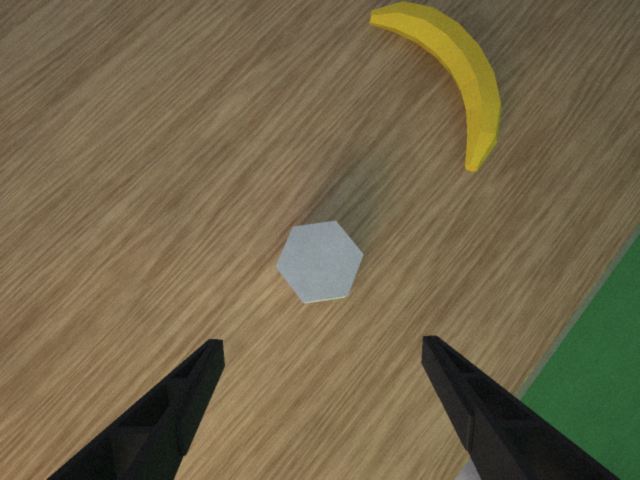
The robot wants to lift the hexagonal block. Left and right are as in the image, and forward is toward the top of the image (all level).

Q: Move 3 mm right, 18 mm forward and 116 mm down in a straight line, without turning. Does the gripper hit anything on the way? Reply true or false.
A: false
